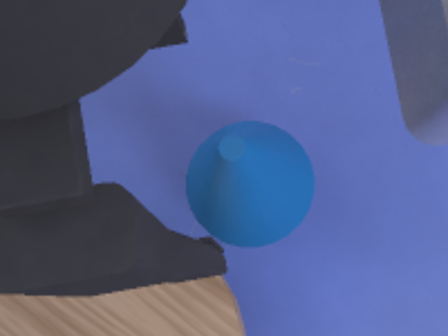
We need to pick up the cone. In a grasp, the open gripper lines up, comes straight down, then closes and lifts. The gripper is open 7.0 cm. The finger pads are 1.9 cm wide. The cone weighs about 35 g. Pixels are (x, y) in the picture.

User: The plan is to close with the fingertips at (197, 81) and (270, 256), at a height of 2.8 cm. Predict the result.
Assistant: It's held firmly, and lifts cleanly.
